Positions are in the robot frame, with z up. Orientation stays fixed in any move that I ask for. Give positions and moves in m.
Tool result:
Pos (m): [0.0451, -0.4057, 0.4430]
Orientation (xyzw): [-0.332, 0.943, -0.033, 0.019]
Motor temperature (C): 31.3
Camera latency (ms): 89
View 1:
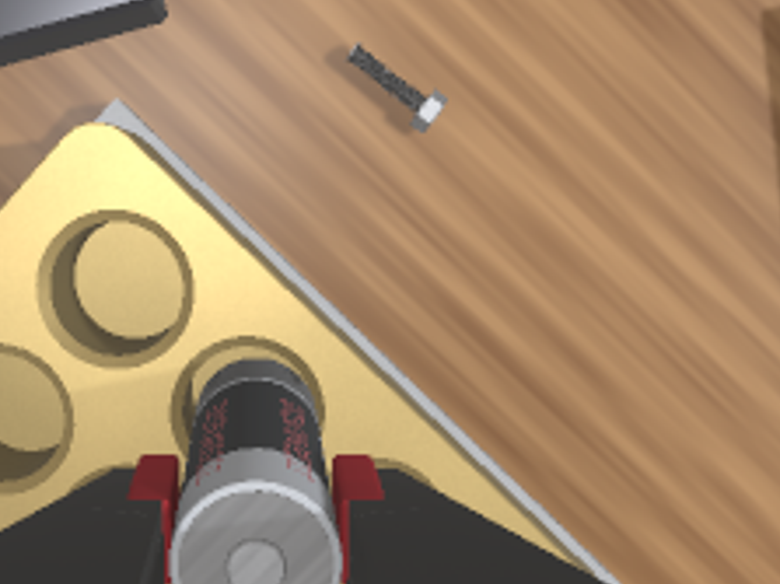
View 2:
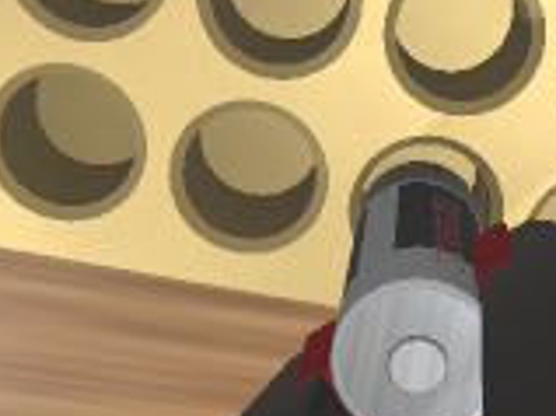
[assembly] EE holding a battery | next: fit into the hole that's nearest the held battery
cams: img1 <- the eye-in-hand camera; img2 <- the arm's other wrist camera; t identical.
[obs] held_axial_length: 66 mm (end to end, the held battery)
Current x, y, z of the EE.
[0.0451, -0.4057, 0.4430]
